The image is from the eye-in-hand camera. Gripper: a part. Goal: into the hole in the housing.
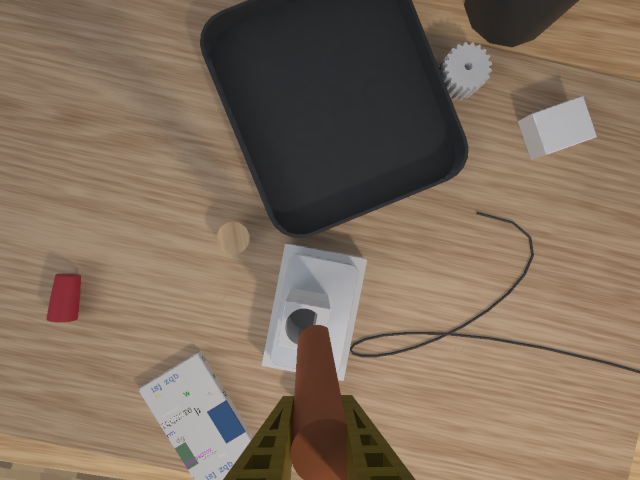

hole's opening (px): x=303, y=327
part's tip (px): x=317, y=343
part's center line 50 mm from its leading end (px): x=321, y=393
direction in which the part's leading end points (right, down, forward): [-0.04, -0.07, 1.00]
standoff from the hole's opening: 17.8 mm
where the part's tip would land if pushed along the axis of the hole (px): x=316, y=333
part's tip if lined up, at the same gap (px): x=302, y=336

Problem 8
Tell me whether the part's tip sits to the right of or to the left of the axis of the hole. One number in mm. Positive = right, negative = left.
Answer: 7.8

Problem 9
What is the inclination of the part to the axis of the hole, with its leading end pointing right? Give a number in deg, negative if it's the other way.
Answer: -2

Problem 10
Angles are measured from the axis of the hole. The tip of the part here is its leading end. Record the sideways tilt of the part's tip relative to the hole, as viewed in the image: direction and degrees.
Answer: Left, 2°

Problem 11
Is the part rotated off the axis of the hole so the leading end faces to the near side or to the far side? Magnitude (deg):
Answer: near side, 3 degrees

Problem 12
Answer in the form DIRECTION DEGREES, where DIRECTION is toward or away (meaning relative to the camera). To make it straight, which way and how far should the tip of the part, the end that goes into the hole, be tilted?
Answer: away 3

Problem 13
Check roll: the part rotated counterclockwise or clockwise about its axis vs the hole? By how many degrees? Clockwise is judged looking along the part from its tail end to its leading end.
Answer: counterclockwise, 11 degrees

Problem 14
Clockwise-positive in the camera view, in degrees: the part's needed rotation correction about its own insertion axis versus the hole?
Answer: 11°

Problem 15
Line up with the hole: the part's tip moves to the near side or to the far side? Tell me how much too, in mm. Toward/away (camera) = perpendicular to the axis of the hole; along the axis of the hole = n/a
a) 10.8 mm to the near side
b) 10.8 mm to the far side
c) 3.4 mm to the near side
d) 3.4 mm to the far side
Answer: c

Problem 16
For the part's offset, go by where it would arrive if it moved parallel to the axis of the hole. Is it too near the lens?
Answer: No
